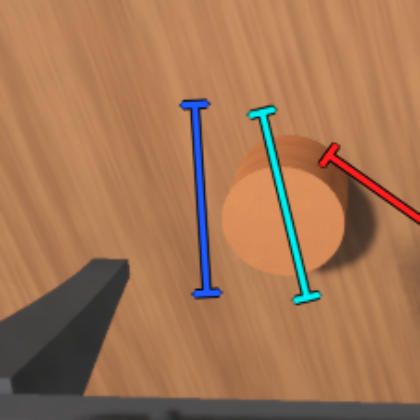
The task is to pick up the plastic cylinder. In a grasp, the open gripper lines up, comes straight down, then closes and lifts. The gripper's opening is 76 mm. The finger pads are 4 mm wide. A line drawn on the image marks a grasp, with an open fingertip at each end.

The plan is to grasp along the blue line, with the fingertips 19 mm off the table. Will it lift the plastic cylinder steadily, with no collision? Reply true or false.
false
